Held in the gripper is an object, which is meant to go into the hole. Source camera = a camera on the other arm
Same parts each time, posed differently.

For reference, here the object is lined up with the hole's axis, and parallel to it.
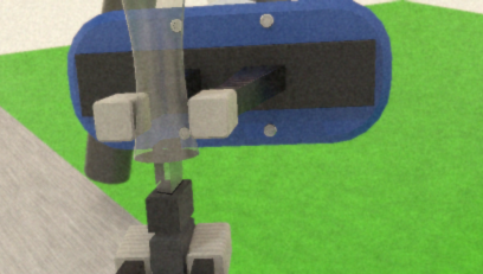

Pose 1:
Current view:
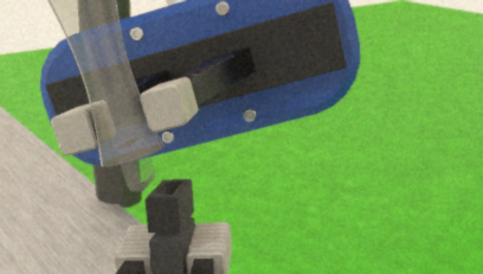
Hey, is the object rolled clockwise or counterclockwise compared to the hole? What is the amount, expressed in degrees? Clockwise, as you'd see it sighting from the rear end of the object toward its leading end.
Counterclockwise, 0.7 deg
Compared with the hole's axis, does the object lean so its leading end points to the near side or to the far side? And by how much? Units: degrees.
Near side, 1.8 deg
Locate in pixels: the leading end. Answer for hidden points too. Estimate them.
(142, 185)
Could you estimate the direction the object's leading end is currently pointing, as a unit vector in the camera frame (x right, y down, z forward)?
[0.26, 0.91, 0.33]
